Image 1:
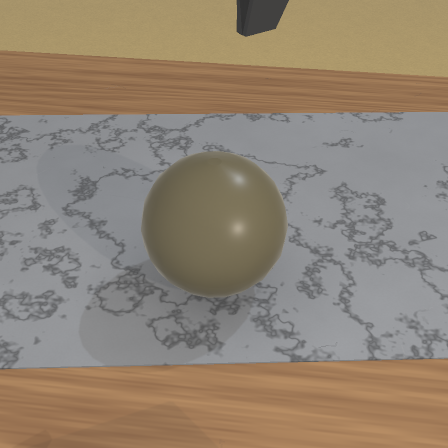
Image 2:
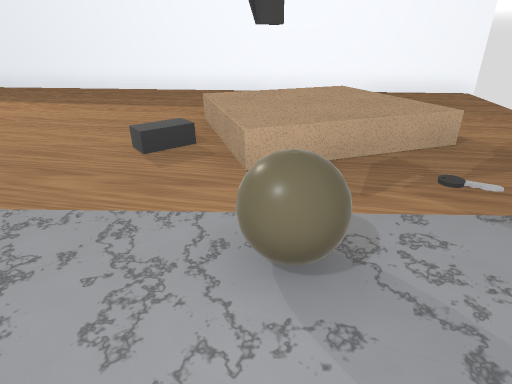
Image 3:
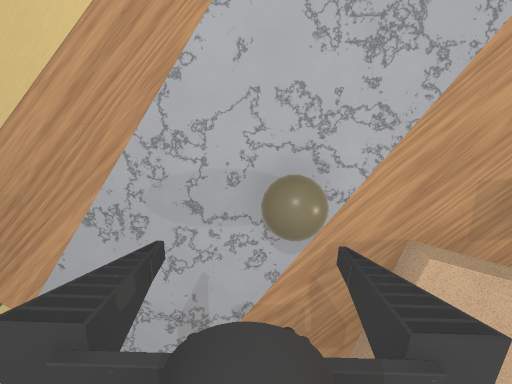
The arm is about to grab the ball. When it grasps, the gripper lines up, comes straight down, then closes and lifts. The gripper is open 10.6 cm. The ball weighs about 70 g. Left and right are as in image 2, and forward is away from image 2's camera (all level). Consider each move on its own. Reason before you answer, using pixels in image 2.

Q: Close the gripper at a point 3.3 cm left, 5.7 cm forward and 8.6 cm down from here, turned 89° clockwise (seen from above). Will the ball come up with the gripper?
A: Open fingertips: (176, 210) and (327, 169)
Their height above the table: 3.1 cm
Way in: clear.
The fingers overlap it by 1.9 cm from their tips.
They meet a corner or a slope.
That's too steep for friction to hold.
Answer: No

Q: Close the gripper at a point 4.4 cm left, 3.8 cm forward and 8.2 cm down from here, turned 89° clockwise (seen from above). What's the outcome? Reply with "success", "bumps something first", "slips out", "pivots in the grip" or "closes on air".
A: Open fingertips: (140, 224) and (315, 175)
Their height above the table: 3.5 cm
Way in: clear.
The fingers overlap it by 2.3 cm from their tips.
They meet a corner or a slope.
That's too steep for friction to hold.
Answer: slips out

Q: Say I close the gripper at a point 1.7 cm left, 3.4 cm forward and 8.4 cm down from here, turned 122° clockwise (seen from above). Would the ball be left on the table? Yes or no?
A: Open fingertips: (192, 202) and (393, 201)
Their height above the table: 3.3 cm
Way in: clear.
The fingers overlap it by 2.8 cm from their tips.
Width at the pads: 5.9 cm
Once gripped, the pads press on it about 10° from head-on.
Weight: about 70 g
Center of mass: (292, 206), 0.0 cm horizontally from the middle of where it's gripped
The pads can hold that.
Answer: No

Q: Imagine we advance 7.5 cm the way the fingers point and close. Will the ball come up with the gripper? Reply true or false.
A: Open fingertips: (271, 178) and (474, 293)
Their height above the table: 4.2 cm
Way in: a finger hits the ball at (278, 152).
Answer: false
